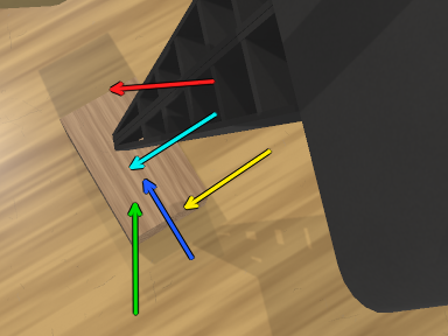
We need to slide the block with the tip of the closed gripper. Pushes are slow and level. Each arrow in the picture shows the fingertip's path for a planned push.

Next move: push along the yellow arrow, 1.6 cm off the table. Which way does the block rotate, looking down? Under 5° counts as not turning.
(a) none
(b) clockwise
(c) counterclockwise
b
